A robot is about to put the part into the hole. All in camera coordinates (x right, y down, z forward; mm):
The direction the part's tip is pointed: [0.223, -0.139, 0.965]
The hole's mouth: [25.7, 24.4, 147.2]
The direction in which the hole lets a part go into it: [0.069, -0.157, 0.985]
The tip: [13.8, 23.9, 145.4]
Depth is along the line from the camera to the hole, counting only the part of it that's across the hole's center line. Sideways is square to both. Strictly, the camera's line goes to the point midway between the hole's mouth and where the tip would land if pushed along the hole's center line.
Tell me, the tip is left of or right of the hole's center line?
left

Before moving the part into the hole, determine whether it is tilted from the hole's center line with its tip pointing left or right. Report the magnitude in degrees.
right, 8.6°

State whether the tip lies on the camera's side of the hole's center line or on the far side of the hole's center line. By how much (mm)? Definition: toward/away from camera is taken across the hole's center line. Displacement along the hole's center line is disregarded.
camera's side, 3.3 mm

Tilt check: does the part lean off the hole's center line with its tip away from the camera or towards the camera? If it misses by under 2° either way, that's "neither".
away
